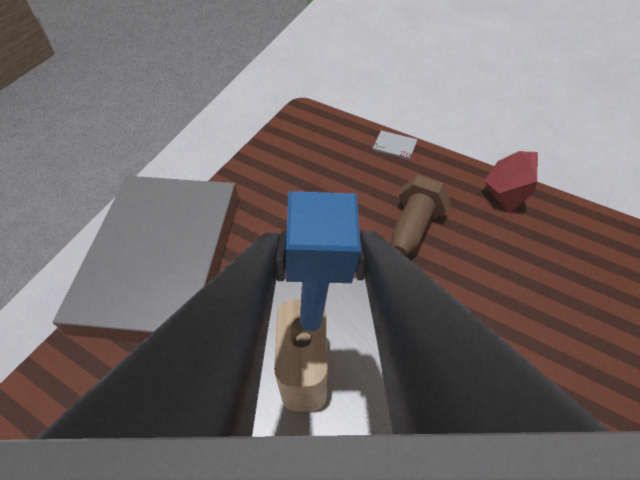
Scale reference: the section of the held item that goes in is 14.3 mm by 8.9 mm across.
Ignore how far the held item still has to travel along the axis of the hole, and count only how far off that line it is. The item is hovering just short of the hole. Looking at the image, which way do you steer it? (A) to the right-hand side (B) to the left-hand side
B
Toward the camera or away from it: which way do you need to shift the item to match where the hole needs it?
Away
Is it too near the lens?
Yes
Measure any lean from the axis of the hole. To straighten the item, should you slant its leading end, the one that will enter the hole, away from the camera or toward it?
toward
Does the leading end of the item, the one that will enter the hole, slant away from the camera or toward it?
away
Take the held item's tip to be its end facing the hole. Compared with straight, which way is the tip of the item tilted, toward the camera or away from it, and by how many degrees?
Away from the camera, 3.0°
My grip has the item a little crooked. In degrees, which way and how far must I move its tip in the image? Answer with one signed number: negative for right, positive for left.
-4.2°
